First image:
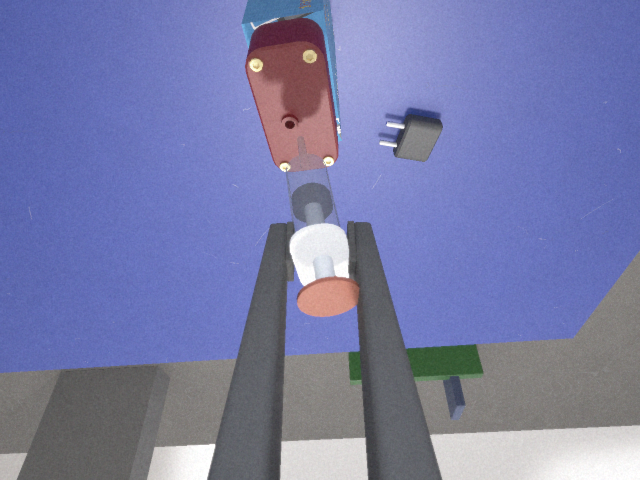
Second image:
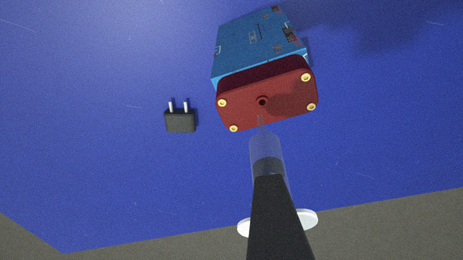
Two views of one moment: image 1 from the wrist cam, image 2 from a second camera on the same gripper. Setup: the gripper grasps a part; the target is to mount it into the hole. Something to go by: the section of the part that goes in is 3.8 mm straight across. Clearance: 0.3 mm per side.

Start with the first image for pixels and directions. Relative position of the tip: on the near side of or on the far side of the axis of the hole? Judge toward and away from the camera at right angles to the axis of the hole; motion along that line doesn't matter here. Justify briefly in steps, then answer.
The first image: tip at [300, 138], hole at [289, 124]
The second image: tip at [259, 115], hole at [262, 102]
Let g be the gap along the axis, d the offset away from the first image's camera, and s the offset to the right in the first image
s ≈ 4.9 mm
In the first image it looks 5.5 mm out along the axis: 0.56 g + 0.83 d - 0.02 s = 5.5
In the second image it looks -2.8 mm across the axis (right is positive): -0.99 d - 0.12 s = -2.8
Solving: g = 6.7 mm, d = 2.2 mm
Answer: Far side
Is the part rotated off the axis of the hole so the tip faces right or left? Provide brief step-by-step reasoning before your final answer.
Tip at [300, 138]
50 mm back along its center line: [315, 221]
If it were straight, that would be at [297, 222]
The difference has a component of 17.8 px right
At about 2.79 px/mm, that's 17.8 / 2.79 = 6.4 mm
Its rear end leans asin(6.4 / 50) = 7° that way, so its tip points left
Answer: Left
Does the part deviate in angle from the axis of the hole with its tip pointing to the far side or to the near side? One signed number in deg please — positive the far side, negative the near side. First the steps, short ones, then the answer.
If it were straight, the part would be seen about 36° from end-on
It's seen about 36° from end-on
Its rear end leans 36 - 36 = 0°
Answer: 0
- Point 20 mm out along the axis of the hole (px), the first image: [287, 152]
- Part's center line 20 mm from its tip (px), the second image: [263, 139]
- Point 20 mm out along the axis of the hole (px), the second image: [265, 121]
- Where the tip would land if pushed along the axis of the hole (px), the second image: [258, 109]
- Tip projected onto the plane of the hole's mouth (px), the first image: [300, 129]
